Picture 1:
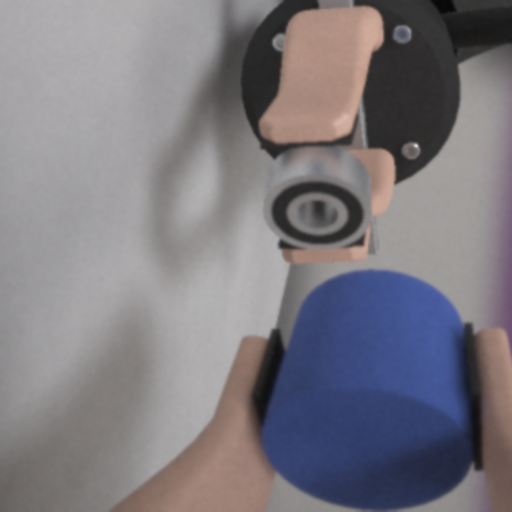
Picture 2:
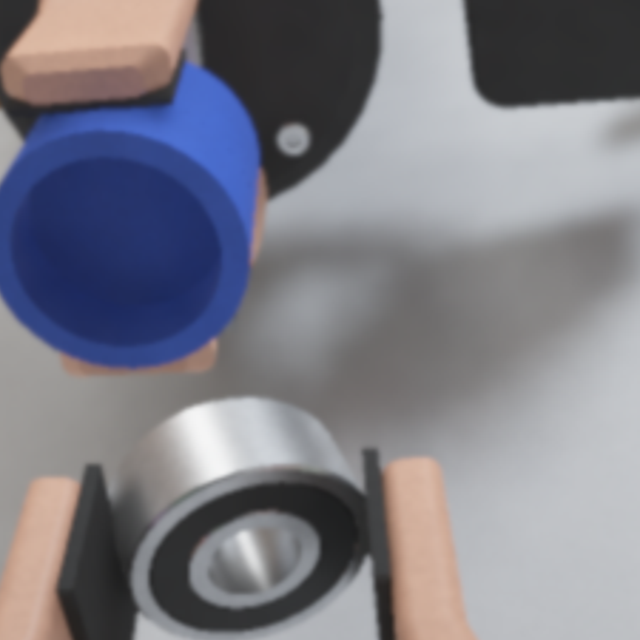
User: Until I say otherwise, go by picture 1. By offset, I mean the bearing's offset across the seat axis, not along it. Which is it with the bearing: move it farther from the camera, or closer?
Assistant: Move it farther from the camera, 6.4 mm.
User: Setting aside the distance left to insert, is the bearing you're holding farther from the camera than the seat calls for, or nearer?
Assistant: Nearer
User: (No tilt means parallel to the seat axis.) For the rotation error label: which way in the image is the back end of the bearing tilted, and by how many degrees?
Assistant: Left, 10°
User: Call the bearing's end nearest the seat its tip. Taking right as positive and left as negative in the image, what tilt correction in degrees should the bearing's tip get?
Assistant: -10°
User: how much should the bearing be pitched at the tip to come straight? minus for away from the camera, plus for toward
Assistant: +16°
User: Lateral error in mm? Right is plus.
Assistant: -14.4 mm
